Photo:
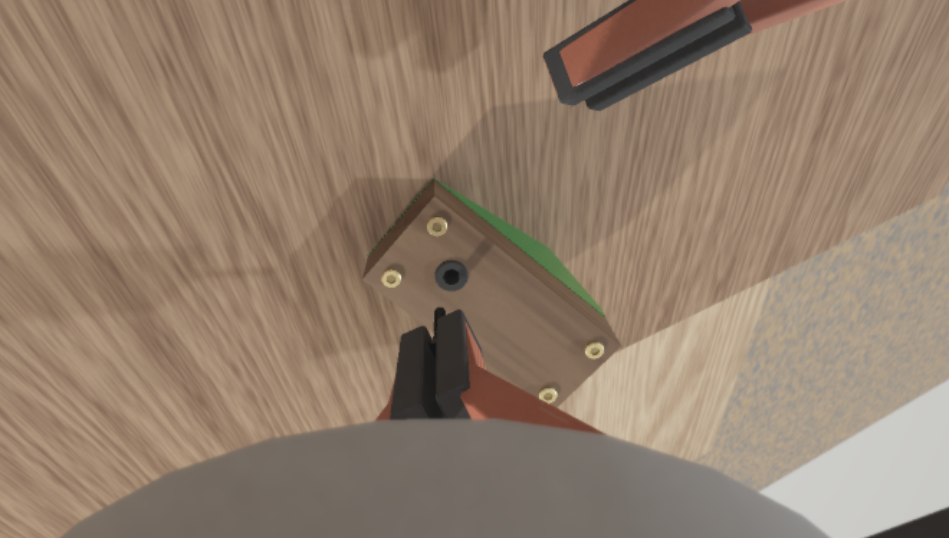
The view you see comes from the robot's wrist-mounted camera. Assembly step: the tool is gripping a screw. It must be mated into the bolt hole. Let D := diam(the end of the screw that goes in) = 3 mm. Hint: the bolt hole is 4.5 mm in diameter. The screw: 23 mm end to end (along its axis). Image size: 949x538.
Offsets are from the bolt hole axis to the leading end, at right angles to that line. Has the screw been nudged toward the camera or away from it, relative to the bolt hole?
Away from it

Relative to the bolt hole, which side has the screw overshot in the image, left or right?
Left
